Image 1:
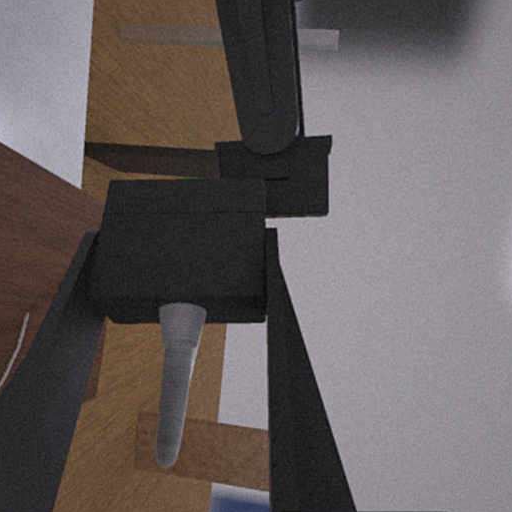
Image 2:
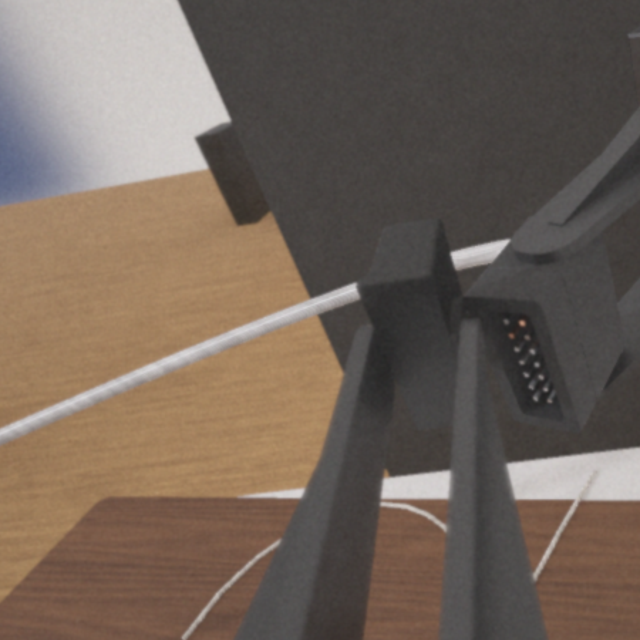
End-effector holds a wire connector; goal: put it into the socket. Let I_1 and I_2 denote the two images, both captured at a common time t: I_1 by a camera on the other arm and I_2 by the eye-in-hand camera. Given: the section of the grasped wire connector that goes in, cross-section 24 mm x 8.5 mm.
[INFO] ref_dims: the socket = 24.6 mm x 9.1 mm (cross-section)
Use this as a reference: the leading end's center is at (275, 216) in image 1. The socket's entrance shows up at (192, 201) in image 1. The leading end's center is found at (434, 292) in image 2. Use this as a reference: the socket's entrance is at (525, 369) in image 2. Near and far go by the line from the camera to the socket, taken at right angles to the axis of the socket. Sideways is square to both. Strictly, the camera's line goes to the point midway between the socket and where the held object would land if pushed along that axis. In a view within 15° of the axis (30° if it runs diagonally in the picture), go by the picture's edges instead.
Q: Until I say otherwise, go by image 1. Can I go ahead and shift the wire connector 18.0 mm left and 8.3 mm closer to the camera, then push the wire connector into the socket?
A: No. Swing the wire connector's tail end 3 degrees right and 28 degrees farther from the camera, pivoting on its leading end. Twist it 7 degrees counterclockwise, as seen from its tail end. Then make that move, and push it straight in.
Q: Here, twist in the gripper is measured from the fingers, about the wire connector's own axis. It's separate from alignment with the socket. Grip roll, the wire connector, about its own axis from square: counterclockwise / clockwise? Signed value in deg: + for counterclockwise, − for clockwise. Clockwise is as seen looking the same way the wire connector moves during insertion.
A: 6
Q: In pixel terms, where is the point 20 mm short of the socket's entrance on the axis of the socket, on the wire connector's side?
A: (198, 129)
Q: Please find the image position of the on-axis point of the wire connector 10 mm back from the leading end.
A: (274, 172)
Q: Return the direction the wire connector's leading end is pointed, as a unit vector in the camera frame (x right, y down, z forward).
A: [0.02, 1.00, 0.06]
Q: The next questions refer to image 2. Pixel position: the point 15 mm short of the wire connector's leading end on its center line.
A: (424, 355)
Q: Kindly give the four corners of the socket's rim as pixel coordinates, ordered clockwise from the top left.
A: (479, 310), (529, 314), (565, 422), (522, 414)
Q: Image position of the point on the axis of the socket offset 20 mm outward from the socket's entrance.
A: (466, 462)
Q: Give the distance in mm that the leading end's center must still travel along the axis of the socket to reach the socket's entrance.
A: 2.5 mm
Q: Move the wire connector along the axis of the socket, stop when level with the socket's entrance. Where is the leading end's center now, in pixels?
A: (442, 282)
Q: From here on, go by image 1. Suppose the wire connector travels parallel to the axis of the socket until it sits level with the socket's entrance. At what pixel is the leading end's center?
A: (275, 226)
